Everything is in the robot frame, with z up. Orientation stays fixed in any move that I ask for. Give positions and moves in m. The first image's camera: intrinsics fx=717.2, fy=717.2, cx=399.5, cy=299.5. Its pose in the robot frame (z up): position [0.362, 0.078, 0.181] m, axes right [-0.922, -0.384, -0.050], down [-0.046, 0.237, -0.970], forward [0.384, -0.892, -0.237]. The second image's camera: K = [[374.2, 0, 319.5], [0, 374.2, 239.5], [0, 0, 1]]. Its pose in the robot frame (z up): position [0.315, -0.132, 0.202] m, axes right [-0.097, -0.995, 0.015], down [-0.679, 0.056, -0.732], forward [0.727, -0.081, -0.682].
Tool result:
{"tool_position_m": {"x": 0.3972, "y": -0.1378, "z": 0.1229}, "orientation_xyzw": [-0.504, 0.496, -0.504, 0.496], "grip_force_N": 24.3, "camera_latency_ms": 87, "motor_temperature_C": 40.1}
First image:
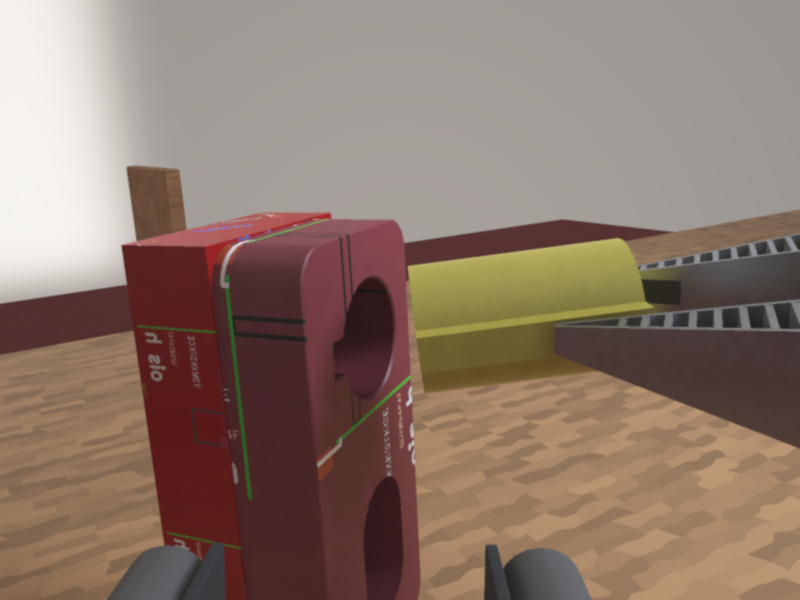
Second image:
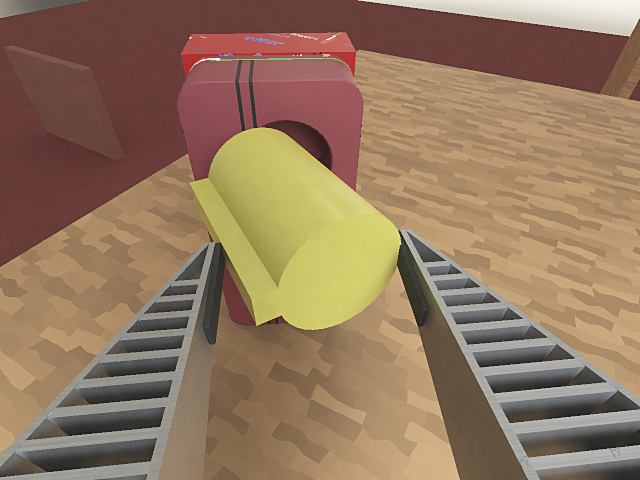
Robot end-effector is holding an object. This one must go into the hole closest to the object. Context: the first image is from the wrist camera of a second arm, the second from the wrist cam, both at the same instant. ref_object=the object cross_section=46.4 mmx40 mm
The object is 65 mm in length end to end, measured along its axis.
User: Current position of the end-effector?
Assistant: {"x": 0.3972, "y": -0.1378, "z": 0.1229}

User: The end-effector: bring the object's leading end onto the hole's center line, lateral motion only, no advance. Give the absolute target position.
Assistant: {"x": 0.3972, "y": -0.1494, "z": 0.1152}

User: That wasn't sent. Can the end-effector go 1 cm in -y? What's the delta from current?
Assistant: {"x": 0.0000, "y": -0.0100, "z": 0.0000}
